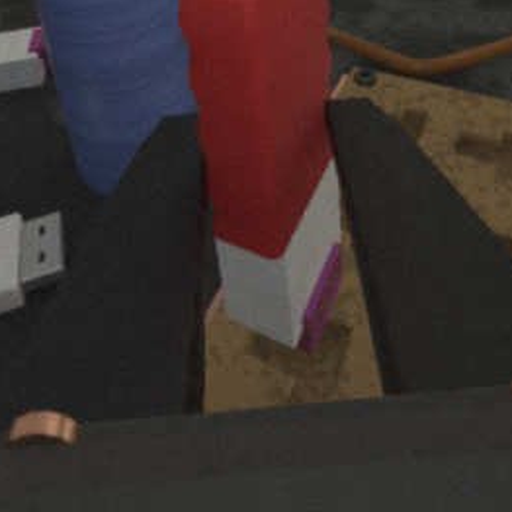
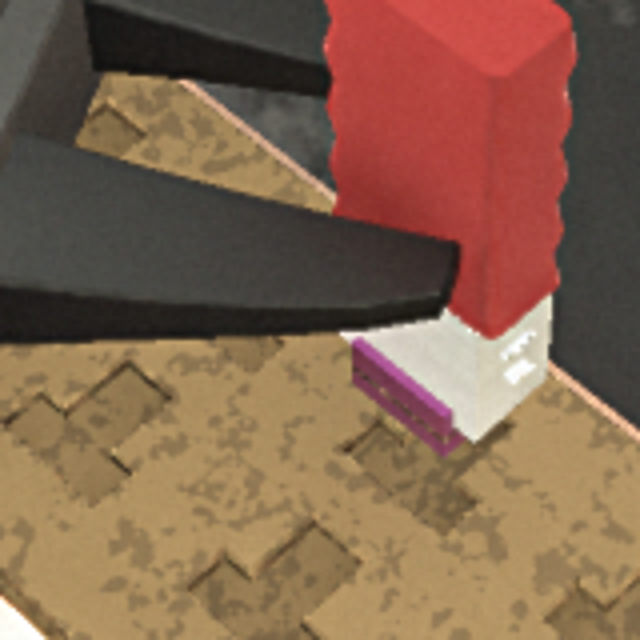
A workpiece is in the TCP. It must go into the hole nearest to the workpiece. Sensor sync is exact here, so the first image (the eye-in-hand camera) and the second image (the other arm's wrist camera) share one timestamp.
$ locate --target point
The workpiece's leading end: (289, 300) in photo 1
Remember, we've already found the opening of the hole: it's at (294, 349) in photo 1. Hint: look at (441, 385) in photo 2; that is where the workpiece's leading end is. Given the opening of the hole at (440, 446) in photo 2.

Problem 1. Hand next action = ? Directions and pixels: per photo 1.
It's lined up and straight, so slide it straight in.
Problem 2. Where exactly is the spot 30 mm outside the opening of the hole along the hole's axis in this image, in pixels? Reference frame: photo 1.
(283, 231)
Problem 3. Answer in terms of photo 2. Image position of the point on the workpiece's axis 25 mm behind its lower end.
(444, 256)
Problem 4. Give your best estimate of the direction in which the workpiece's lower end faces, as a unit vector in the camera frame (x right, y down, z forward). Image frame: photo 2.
[-0.02, 0.61, 0.79]
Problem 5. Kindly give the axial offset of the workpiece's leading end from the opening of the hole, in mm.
13.3
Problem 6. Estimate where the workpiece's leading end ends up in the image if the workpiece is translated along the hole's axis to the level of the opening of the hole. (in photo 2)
(440, 446)
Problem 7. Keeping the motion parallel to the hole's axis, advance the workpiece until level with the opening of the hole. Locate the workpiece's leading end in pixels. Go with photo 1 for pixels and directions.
(294, 349)
